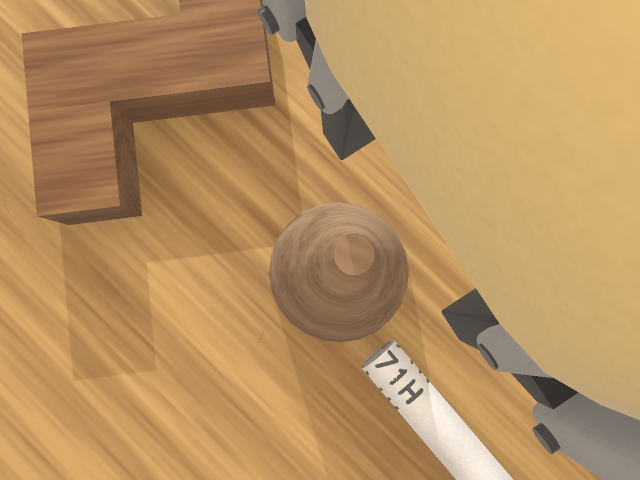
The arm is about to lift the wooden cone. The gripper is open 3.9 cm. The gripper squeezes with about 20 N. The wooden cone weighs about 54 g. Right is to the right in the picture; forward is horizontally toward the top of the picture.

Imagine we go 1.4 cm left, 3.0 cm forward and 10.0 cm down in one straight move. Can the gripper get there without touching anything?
No
